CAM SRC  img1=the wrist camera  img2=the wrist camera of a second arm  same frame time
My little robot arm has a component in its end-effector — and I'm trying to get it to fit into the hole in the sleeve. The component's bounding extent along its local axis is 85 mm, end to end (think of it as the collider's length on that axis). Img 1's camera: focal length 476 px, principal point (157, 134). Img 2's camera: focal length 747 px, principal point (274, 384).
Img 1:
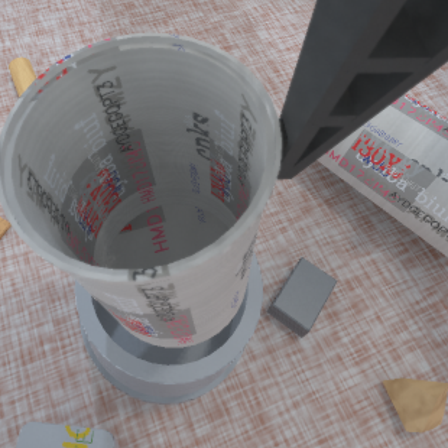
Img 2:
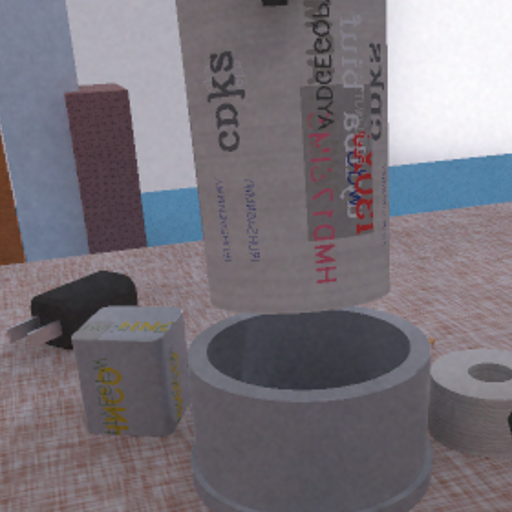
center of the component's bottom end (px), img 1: (174, 269)
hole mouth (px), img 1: (169, 279)
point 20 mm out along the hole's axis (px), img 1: (172, 259)
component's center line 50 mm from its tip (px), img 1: (156, 210)
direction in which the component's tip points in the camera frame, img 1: [0.12, 0.54, 0.84]
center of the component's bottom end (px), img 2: (299, 294)
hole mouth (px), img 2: (307, 344)
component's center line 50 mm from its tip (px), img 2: (287, 101)
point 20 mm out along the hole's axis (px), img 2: (305, 277)
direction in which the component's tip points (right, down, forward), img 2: [0.07, 0.95, 0.30]
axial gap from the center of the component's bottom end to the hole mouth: 15.5 mm
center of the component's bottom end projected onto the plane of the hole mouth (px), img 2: (301, 345)
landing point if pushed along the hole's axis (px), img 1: (171, 283)
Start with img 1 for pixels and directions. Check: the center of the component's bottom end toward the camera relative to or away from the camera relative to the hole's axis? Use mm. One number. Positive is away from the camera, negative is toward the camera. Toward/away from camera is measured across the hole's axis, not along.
-1.6
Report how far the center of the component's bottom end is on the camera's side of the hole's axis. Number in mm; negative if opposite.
1.6
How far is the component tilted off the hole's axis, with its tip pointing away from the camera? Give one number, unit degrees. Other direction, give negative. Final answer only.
4
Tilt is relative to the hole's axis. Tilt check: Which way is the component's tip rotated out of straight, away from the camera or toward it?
The tip is rotated 4° away from the camera.
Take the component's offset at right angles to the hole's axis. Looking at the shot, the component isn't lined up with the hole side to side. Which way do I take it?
Left
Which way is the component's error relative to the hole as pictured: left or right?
Right
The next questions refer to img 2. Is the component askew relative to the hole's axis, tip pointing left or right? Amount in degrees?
right, 2°
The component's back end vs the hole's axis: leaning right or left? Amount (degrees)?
left, 2°
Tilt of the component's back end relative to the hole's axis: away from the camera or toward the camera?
away
